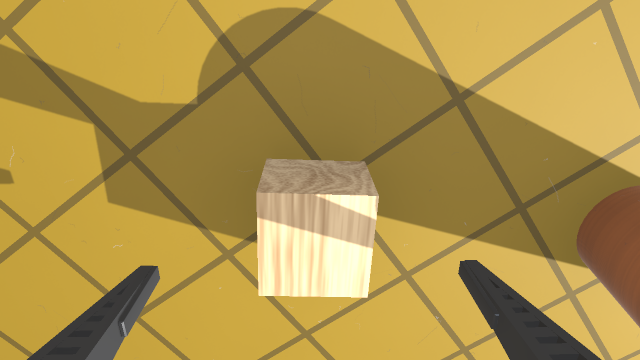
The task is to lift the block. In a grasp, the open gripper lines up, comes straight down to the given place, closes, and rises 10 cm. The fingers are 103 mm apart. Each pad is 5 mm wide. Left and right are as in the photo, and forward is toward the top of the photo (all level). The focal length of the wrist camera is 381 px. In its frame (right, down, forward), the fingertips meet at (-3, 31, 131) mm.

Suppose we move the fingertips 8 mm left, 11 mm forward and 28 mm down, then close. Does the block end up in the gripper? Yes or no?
Yes

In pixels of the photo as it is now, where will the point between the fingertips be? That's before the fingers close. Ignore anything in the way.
(289, 205)

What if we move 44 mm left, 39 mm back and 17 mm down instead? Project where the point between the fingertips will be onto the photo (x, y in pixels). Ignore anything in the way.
(206, 324)

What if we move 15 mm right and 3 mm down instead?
(353, 264)

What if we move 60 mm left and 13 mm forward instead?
(127, 238)

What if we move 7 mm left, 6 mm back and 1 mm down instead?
(292, 283)

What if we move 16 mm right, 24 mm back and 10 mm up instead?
(356, 343)

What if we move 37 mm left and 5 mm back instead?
(203, 284)
